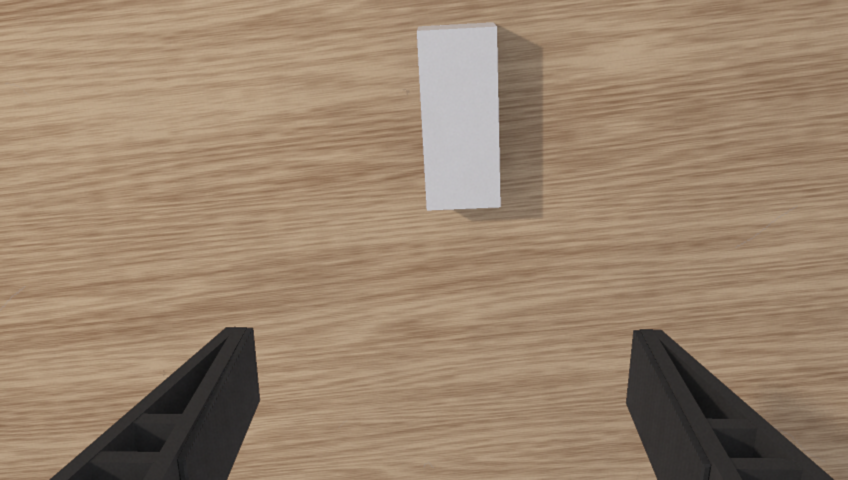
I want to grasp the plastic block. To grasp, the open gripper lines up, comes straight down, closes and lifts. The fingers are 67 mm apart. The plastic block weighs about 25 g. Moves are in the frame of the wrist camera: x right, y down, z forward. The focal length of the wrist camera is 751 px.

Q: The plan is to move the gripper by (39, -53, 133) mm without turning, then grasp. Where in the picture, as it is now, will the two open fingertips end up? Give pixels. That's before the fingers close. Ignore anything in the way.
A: (448, 156) and (636, 156)

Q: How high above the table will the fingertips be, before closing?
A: 6 mm

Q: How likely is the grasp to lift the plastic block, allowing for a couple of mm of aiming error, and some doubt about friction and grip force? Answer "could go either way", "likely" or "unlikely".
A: unlikely
